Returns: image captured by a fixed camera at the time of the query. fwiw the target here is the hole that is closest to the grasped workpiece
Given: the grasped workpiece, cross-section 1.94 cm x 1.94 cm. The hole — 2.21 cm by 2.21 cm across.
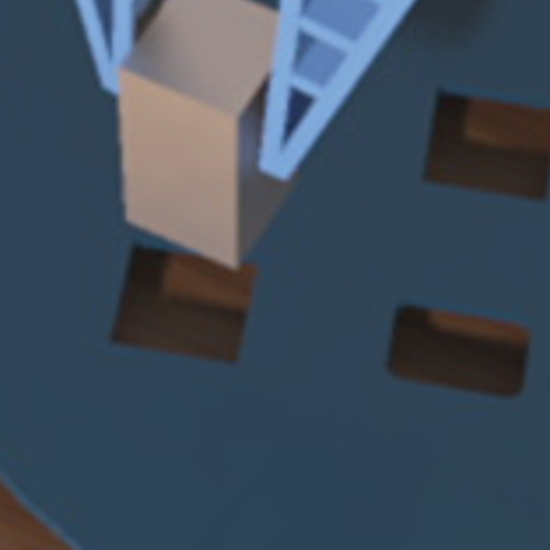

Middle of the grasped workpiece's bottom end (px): (212, 199)
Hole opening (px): (184, 300)
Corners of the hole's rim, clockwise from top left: (133, 238), (258, 259), (236, 364), (108, 342)
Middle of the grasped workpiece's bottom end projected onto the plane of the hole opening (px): (196, 363)
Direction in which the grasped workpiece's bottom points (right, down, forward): [0.08, 0.50, 0.86]
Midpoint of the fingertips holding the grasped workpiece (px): (206, 115)
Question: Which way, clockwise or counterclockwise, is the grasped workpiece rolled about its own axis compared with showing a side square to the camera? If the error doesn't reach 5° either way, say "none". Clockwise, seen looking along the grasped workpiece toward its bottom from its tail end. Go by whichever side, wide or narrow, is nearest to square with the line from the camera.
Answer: Clockwise
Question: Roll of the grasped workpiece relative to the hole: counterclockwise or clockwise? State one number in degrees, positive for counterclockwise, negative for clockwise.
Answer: -19
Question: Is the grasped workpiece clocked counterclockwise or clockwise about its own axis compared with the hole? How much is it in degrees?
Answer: Clockwise, 19°
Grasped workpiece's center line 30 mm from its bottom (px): (210, 76)
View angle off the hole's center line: 34°
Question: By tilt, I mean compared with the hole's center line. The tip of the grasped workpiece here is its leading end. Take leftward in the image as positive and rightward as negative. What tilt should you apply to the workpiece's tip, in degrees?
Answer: 3°
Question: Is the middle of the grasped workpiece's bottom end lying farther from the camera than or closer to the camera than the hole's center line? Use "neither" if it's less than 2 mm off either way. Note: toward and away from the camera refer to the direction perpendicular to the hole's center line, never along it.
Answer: Closer
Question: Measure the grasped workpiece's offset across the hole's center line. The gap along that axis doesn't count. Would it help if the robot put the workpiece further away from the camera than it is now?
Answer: Yes
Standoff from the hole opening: 48 mm
